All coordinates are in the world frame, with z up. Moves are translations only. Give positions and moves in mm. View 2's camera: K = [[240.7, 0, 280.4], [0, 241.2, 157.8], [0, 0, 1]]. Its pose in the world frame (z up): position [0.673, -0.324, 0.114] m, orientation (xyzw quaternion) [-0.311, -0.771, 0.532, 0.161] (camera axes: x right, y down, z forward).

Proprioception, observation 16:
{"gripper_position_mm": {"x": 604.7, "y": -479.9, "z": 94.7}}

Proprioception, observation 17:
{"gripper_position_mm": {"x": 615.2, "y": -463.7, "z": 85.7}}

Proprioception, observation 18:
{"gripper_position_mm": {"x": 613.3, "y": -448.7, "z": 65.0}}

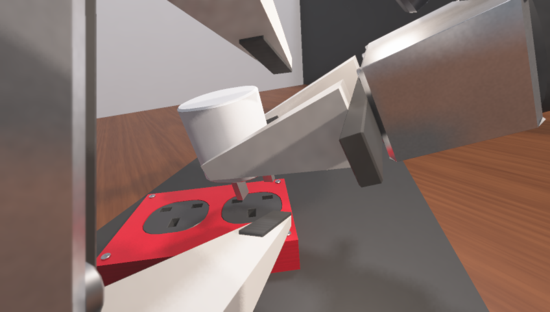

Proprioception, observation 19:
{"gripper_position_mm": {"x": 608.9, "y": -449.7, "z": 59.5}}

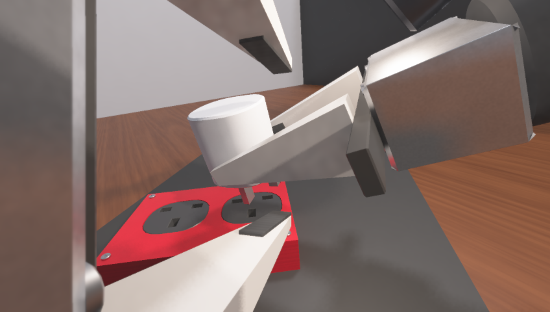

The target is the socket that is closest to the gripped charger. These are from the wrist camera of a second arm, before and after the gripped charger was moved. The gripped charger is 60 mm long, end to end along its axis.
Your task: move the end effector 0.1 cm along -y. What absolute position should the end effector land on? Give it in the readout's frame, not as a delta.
{"x": 608.9, "y": -450.7, "z": 59.5}
